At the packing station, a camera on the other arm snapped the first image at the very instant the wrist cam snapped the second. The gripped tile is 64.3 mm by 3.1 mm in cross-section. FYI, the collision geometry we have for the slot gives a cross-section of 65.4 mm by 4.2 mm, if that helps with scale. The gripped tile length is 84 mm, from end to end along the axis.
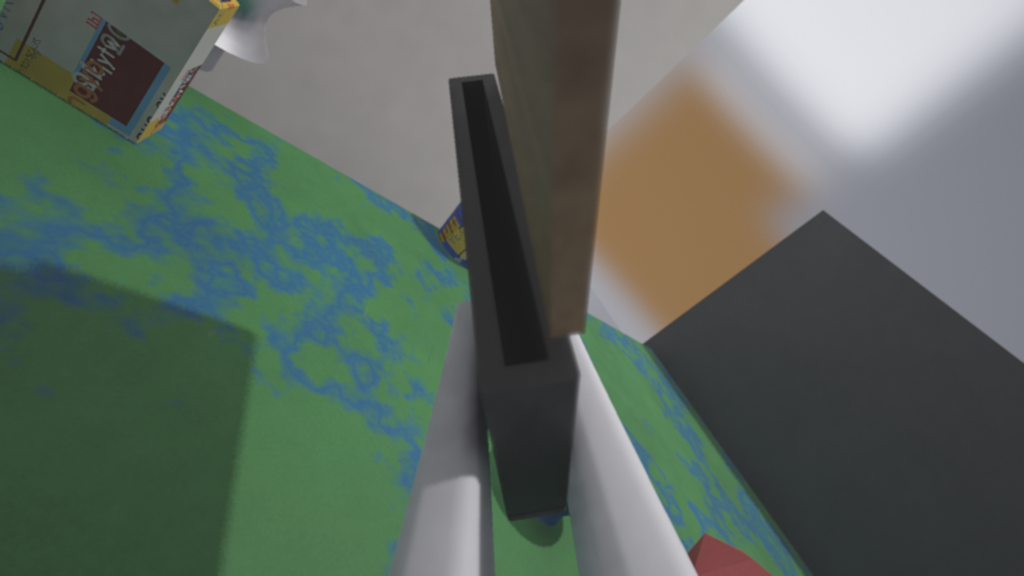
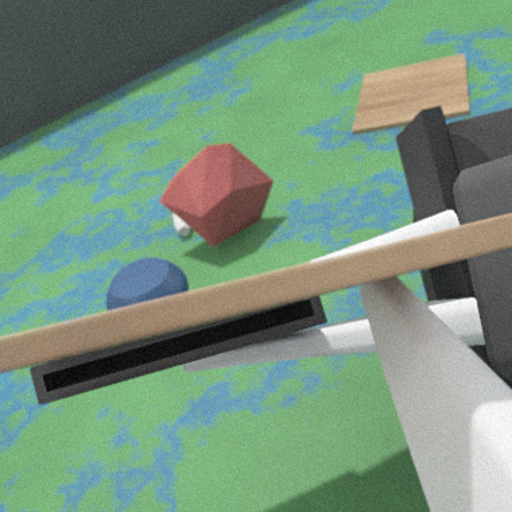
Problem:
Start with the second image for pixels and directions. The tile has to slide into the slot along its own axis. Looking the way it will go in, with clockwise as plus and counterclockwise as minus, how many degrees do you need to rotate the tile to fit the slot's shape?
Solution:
-2°
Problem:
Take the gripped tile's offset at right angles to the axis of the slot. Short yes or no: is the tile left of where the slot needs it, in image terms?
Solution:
Yes
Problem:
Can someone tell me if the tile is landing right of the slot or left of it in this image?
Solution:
It's landing left of it.
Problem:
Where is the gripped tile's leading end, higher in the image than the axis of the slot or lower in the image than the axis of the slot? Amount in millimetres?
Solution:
4.8 mm higher
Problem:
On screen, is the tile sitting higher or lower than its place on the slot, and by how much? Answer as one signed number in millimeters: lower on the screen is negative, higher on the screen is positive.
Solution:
+4.8 mm
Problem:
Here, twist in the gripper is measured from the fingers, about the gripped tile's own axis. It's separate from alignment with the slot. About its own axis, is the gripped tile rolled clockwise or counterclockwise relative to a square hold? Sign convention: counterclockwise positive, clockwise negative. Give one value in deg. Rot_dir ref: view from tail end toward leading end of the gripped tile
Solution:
9
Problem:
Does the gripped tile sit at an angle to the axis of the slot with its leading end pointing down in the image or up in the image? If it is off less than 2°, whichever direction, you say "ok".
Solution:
ok
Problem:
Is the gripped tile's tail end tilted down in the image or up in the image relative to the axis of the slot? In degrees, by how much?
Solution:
0°
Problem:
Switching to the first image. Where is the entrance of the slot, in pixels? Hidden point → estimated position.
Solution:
(489, 172)
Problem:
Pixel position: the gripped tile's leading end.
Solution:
(523, 151)
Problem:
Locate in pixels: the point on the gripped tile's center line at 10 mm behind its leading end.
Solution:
(520, 77)
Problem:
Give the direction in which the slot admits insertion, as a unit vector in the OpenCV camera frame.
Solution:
[0.06, 0.68, 0.73]
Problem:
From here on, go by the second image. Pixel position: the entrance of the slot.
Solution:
(180, 344)
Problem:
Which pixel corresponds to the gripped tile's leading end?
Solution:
(175, 324)
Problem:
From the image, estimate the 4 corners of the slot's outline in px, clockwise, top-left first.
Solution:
(42, 375), (309, 298), (315, 315), (46, 392)
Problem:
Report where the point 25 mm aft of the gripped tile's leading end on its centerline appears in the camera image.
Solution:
(178, 321)
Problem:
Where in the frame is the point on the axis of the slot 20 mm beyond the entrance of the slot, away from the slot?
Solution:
(182, 346)
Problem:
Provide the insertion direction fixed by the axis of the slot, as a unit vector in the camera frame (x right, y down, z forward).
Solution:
[-0.03, 0.09, 1.00]
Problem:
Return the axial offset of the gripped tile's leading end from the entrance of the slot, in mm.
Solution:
2.6
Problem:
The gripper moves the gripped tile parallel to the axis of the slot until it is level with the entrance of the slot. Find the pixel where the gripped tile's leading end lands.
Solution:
(174, 324)
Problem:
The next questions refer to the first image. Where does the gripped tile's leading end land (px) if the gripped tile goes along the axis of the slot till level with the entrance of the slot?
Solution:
(524, 168)
